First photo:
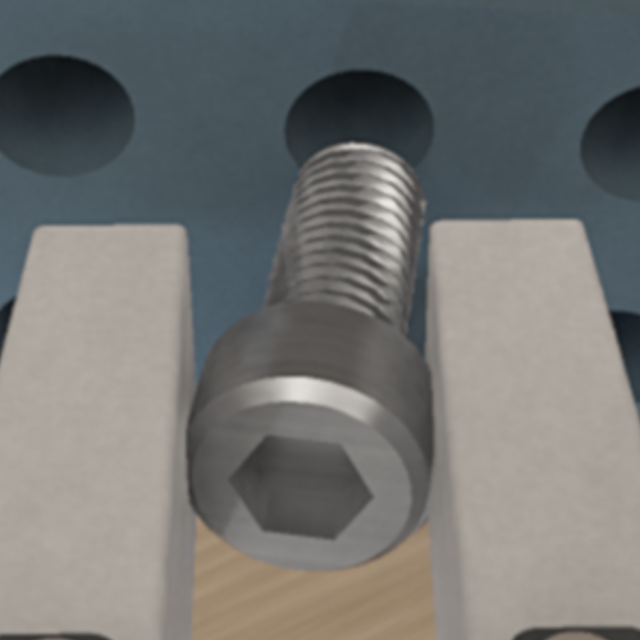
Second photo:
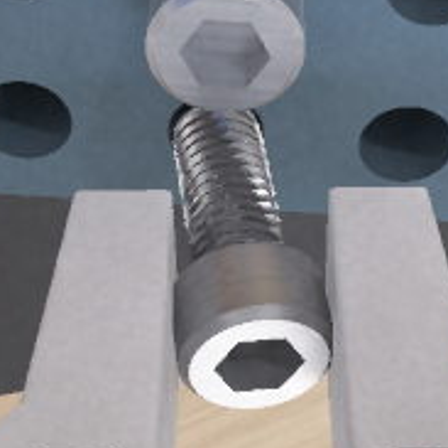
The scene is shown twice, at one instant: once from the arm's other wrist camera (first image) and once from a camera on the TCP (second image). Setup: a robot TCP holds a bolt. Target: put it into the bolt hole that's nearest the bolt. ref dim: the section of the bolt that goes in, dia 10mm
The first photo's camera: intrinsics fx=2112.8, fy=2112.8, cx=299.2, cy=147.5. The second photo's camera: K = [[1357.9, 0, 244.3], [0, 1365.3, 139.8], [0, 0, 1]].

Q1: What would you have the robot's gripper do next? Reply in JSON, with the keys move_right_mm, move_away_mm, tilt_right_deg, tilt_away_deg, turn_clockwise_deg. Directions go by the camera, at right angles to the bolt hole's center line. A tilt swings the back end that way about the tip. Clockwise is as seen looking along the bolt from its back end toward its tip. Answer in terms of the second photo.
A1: {"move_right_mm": 0.1, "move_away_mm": 3.2, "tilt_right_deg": -9, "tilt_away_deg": -5, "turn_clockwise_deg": 0}
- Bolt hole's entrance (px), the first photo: [359, 130]
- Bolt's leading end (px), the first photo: [359, 195]
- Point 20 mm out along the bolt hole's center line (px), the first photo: [372, 309]
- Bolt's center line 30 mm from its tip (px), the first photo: [306, 460]
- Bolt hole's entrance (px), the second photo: [215, 132]
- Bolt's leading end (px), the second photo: [215, 131]
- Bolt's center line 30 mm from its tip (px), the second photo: [255, 343]
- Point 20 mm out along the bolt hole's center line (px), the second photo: [210, 252]
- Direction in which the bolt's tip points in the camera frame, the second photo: [-0.14, -0.68, 0.71]
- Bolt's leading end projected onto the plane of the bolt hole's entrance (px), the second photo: [216, 110]
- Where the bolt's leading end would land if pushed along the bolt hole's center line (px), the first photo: [357, 165]

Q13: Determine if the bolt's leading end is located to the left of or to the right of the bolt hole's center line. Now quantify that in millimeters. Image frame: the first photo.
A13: 0 mm

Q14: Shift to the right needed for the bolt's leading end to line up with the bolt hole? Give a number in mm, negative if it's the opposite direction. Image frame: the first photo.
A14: 0
